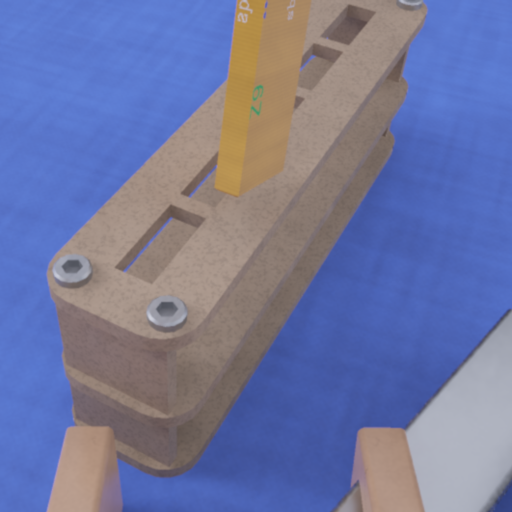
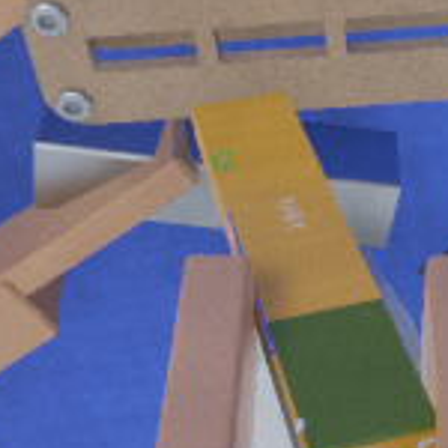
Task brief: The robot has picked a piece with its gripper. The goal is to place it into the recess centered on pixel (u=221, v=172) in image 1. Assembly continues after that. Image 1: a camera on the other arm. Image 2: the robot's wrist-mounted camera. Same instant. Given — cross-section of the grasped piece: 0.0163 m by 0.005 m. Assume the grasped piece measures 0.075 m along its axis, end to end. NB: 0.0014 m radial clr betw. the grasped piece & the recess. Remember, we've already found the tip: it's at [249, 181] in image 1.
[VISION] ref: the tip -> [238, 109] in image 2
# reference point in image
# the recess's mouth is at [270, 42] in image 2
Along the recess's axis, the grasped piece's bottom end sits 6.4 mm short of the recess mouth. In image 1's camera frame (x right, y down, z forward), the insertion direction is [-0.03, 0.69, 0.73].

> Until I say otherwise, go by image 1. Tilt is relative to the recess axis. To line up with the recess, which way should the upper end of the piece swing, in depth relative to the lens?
Toward the lens
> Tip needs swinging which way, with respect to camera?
Away from the camera.
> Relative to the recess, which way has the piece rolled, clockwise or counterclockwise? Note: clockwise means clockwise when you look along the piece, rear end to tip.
clockwise
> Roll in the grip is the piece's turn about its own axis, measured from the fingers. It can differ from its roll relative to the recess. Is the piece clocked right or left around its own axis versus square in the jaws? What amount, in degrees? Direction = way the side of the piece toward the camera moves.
1 degree right
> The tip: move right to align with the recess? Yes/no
no
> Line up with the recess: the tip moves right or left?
left
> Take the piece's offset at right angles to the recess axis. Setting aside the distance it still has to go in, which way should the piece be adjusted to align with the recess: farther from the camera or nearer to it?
Farther
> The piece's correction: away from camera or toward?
Away from the camera.
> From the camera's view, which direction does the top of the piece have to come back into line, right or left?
Left
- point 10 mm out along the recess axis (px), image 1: [223, 131]
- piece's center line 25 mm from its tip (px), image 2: [272, 195]
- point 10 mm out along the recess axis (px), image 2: [267, 77]
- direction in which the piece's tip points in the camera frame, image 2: [-0.26, -0.47, 0.85]
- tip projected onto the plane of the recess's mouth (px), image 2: [241, 86]
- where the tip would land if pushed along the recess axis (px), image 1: [247, 207]
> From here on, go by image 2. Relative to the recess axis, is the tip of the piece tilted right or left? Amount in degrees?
16 degrees left
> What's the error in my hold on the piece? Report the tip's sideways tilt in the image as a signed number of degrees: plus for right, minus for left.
-16°
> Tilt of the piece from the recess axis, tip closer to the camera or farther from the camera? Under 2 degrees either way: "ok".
farther
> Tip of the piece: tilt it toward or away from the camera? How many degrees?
Toward, 8°
